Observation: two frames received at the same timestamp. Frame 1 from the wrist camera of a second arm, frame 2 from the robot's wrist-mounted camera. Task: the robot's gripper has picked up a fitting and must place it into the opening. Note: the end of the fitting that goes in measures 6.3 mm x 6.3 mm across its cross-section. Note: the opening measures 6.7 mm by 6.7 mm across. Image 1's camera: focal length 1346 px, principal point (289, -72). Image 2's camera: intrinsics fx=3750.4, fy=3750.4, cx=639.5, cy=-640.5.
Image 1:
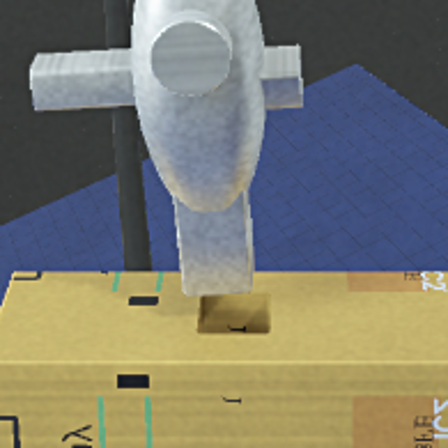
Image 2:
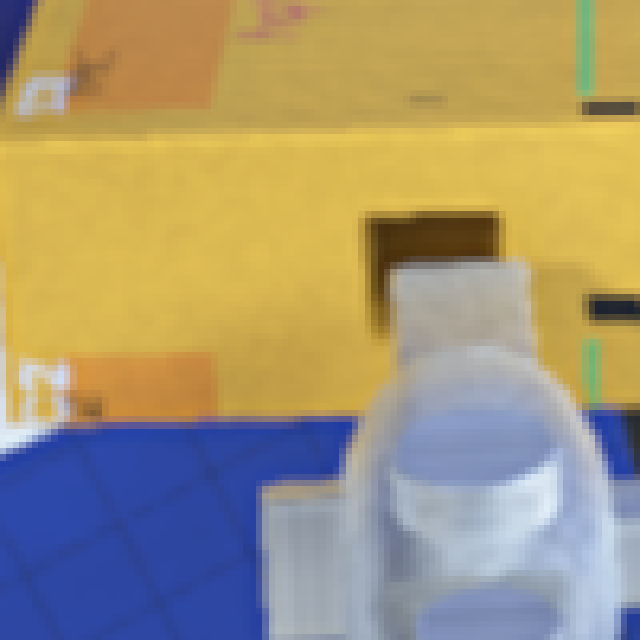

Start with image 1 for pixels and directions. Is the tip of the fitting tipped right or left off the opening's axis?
right
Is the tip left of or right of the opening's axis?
left
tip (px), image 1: (219, 276)
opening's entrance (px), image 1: (234, 313)
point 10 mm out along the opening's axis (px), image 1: (233, 217)
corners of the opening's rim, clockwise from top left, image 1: (200, 292), (271, 292), (270, 334), (196, 334)
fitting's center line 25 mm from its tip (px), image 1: (195, 25)
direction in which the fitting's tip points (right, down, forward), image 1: [0.07, 0.95, 0.30]
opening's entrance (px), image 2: (433, 276)
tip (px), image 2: (460, 322)
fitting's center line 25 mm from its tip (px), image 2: (481, 611)
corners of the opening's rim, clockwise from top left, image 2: (360, 214), (501, 210), (506, 338), (366, 343)
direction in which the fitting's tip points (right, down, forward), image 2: [-0.08, -0.22, 0.97]
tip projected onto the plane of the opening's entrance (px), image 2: (462, 288)
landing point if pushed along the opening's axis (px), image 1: (220, 309)
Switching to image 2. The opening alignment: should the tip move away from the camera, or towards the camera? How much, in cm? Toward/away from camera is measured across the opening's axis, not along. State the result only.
towards, 0.05 cm
